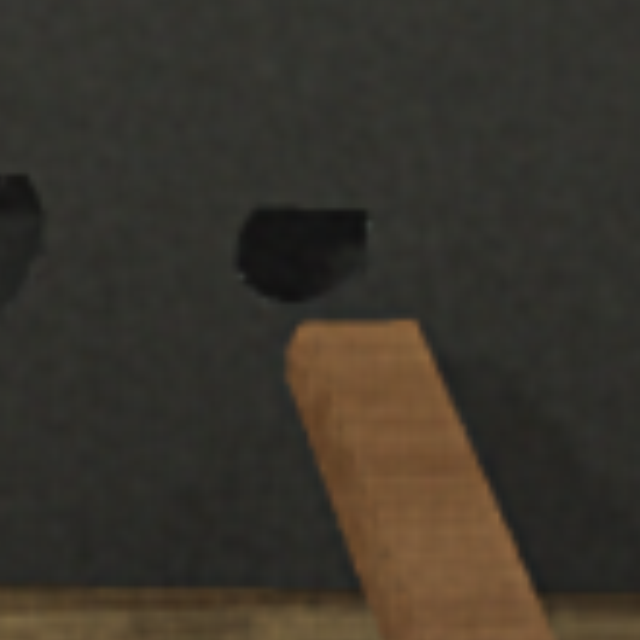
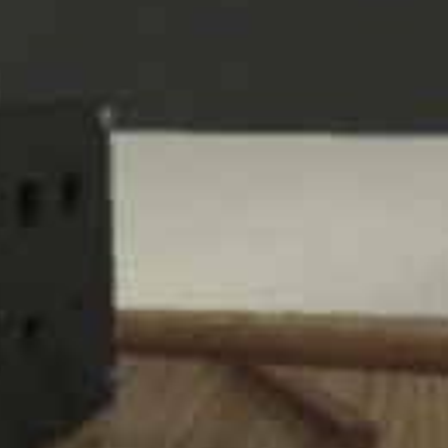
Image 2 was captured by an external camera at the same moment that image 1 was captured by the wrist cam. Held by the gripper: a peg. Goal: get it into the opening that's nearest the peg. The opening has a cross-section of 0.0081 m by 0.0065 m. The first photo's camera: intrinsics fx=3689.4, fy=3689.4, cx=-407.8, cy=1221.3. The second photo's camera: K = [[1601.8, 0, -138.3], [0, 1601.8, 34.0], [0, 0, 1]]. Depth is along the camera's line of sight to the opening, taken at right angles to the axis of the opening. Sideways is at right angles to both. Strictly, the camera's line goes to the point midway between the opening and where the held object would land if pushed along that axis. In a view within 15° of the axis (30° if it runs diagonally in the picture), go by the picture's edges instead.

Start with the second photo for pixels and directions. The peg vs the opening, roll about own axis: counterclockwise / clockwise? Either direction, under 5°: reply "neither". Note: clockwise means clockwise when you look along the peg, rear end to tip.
neither
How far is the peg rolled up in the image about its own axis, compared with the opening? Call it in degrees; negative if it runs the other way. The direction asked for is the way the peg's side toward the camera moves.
-1.9
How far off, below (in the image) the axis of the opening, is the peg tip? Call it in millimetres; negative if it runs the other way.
-0.3
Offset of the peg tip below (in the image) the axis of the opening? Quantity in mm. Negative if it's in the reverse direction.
-0.3
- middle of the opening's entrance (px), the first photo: (304, 248)
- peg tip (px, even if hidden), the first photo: (353, 355)
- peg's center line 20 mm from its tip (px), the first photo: (418, 518)
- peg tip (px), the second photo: (119, 332)
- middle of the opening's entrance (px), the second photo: (32, 328)
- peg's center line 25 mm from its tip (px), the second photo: (265, 341)
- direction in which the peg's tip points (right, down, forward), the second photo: [-0.88, 0.03, 0.47]
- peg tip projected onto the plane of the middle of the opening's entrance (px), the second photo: (32, 327)
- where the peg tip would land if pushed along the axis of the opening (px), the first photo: (306, 243)
